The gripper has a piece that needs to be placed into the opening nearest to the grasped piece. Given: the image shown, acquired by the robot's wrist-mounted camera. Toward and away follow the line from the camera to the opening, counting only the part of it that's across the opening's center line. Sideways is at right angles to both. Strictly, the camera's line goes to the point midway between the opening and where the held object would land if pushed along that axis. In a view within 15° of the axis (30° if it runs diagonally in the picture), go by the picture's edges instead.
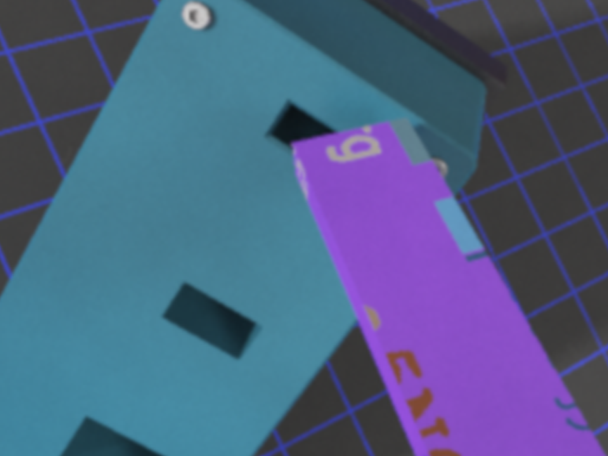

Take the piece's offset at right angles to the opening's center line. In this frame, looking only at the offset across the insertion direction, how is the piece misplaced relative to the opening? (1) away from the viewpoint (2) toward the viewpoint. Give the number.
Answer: 2
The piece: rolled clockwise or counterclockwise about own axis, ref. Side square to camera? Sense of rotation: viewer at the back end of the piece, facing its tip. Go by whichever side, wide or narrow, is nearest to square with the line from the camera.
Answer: Clockwise
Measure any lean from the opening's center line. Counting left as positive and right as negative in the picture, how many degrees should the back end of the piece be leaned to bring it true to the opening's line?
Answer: 32°
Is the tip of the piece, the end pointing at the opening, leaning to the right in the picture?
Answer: No
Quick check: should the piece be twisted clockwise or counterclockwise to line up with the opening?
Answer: clockwise
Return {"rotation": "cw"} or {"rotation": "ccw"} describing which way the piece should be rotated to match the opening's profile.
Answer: {"rotation": "cw"}
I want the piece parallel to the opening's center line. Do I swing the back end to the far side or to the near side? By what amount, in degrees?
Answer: Near side, 4°
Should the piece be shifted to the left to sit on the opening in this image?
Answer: Yes
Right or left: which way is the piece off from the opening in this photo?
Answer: It's off to the right.
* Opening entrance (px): [328, 151]
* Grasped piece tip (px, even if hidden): [350, 143]
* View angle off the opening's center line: 26°
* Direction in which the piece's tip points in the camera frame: [-0.41, -0.66, 0.63]
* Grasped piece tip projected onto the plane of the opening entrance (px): [358, 125]
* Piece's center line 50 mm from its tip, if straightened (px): [259, 338]
